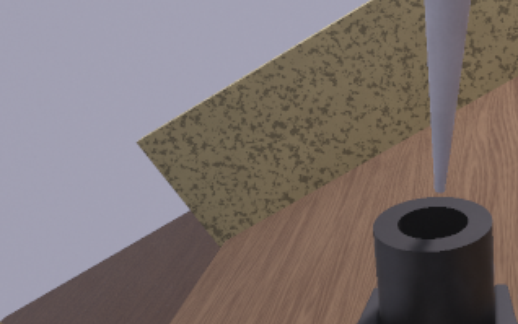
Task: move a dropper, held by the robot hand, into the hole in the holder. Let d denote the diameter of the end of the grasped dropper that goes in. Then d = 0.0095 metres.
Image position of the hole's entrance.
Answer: [433, 222]

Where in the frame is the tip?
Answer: [439, 190]

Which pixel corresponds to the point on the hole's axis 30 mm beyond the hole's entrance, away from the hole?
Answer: [424, 65]

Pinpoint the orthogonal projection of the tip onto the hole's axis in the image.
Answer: [431, 191]

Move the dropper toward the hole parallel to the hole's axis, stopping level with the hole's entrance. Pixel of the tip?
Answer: [441, 221]

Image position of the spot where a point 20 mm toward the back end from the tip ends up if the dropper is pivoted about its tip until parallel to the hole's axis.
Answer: [434, 85]

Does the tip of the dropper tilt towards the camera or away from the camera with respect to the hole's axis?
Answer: away

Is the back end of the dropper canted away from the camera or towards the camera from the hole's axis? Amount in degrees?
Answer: 5.4° towards

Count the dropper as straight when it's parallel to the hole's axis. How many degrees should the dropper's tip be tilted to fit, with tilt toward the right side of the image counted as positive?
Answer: 4.6°

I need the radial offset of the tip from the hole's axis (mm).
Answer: 1.5
